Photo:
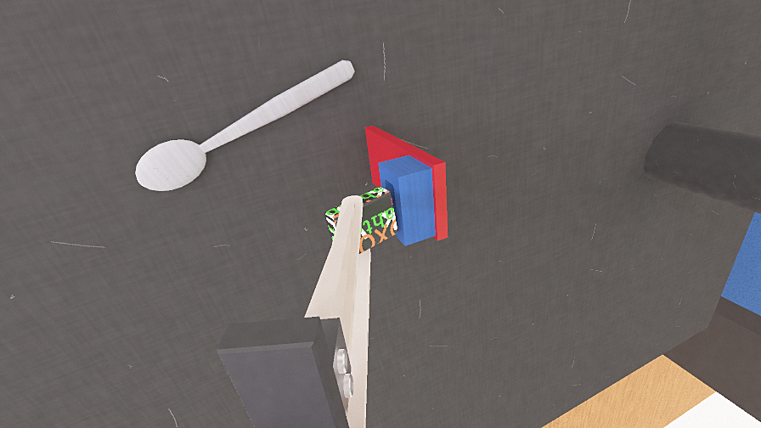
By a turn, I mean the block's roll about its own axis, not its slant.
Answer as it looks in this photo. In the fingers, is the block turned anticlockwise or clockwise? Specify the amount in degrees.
2 degrees anticlockwise
